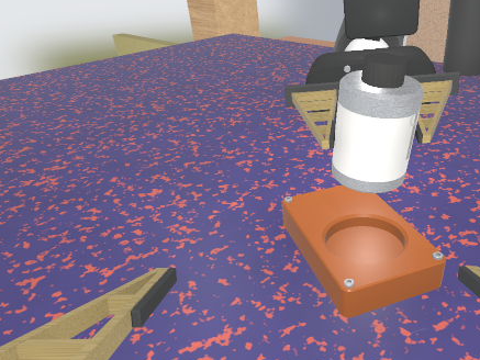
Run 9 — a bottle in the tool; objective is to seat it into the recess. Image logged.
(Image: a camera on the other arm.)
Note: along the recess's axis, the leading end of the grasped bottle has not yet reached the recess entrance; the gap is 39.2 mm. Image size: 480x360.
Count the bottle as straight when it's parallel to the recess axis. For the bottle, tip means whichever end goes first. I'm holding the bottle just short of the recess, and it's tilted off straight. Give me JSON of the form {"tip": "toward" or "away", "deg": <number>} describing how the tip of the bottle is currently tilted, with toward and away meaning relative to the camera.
{"tip": "away", "deg": 2.0}

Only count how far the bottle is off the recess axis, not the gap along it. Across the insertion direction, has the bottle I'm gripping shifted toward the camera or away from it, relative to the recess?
It has shifted away from the camera.

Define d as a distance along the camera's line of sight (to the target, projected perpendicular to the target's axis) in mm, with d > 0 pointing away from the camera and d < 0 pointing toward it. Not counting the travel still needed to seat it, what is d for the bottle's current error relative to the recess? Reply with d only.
12.3

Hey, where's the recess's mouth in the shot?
(364, 236)

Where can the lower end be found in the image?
(367, 175)

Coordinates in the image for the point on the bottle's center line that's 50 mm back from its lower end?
(379, 98)

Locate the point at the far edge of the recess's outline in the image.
(365, 215)

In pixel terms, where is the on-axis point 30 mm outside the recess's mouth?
(366, 197)

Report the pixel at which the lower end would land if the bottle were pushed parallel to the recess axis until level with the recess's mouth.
(364, 226)
